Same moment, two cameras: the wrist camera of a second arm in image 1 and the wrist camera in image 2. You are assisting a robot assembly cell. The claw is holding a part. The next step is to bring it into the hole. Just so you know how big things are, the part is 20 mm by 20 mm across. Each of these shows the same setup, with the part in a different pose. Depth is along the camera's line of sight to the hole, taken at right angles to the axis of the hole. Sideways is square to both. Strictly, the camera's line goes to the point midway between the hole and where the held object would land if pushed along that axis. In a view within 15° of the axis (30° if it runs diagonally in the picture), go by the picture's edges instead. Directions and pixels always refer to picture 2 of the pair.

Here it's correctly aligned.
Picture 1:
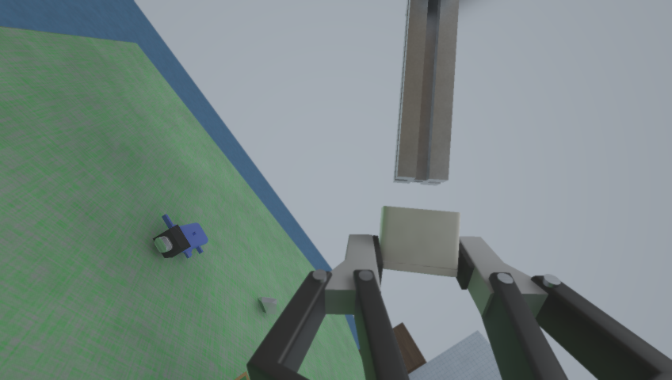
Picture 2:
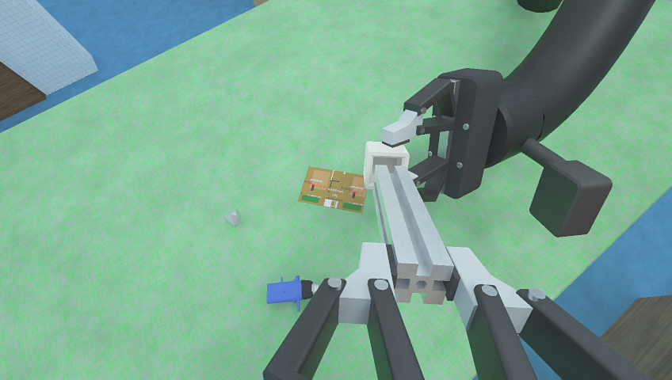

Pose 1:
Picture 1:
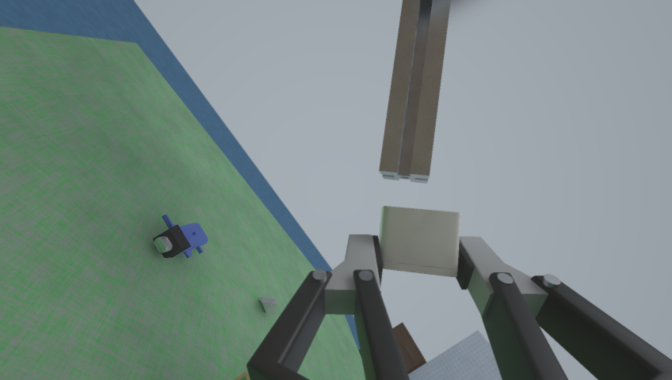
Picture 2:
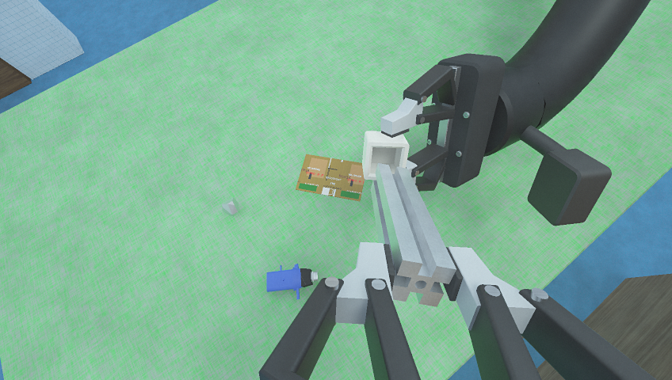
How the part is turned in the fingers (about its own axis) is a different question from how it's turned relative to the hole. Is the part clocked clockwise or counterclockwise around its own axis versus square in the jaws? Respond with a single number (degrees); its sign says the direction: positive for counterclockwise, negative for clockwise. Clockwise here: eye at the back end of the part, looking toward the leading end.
-9

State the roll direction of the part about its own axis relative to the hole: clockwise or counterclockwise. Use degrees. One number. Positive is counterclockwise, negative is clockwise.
-9

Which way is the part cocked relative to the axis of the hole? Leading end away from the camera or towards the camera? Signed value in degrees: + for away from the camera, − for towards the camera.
3

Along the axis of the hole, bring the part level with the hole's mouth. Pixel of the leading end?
(385, 170)

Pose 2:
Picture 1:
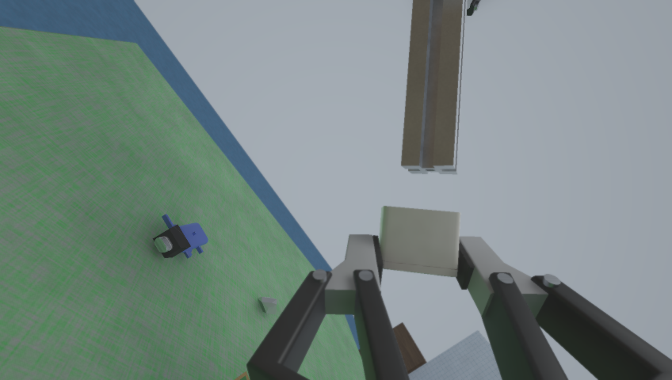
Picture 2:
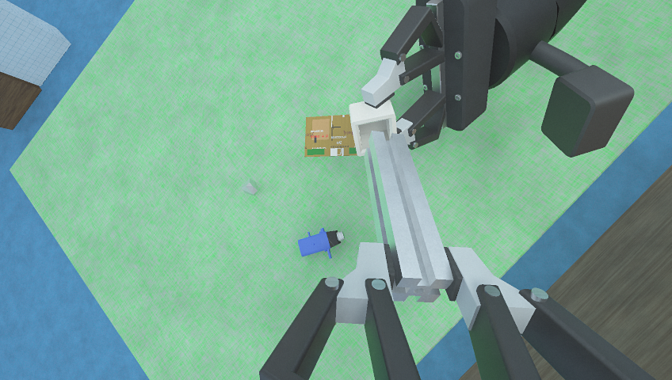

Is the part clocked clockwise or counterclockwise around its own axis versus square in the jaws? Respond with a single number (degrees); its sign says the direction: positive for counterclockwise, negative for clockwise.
-8

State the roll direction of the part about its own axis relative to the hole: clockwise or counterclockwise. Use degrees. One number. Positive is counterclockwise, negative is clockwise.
-21

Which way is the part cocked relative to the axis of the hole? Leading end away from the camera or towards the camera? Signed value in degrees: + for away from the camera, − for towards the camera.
0

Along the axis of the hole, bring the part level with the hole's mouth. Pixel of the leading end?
(379, 130)

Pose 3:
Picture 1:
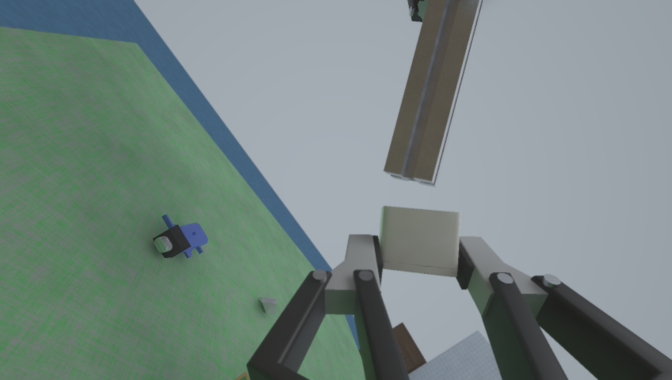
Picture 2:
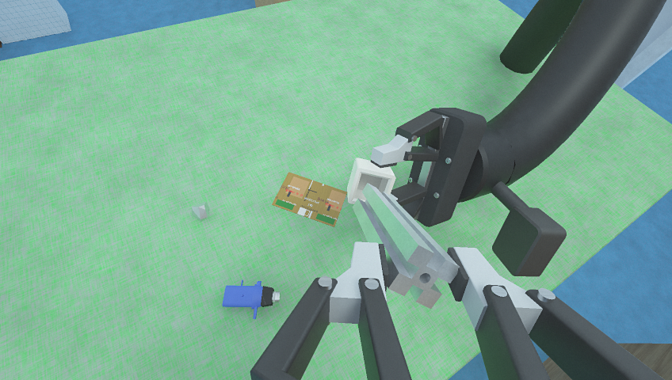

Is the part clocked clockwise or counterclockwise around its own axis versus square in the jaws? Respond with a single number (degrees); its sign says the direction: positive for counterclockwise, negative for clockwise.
-28

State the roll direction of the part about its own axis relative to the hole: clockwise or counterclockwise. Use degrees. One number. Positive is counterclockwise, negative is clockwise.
-17

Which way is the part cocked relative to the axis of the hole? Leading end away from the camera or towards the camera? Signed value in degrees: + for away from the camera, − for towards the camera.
7

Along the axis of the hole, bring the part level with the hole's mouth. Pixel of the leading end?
(370, 193)

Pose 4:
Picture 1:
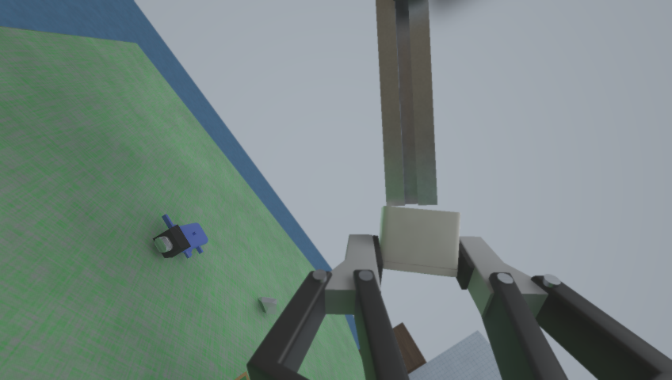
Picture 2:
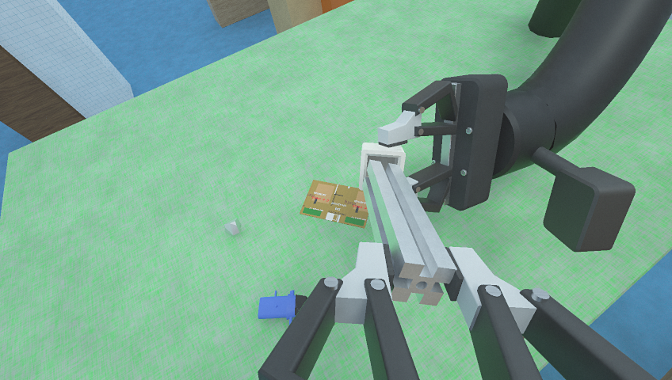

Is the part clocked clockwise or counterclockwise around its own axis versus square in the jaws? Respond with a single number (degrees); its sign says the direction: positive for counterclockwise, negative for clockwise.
-10

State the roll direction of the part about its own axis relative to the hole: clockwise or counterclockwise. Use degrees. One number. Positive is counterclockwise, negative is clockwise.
-10

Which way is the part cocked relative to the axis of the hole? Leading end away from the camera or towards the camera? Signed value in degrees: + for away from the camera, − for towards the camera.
-9

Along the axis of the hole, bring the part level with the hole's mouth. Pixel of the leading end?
(380, 174)
